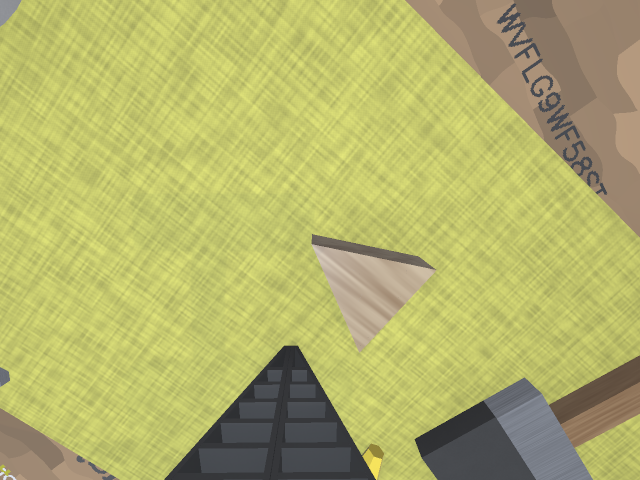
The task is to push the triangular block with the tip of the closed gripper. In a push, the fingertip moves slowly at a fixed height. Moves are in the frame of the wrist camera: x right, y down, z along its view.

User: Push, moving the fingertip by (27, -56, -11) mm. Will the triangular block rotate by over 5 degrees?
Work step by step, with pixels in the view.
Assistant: The push goes from (291, 358) to (345, 251).
In the view, it goes mostly up.
The center of mass is at (365, 281).
The push's line passes left of the center of mass.
Pushing up, left of the center of mass, turns it clockwise.
Answer: Yes

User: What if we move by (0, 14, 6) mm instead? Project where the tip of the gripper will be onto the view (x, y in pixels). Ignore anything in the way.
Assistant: (292, 380)
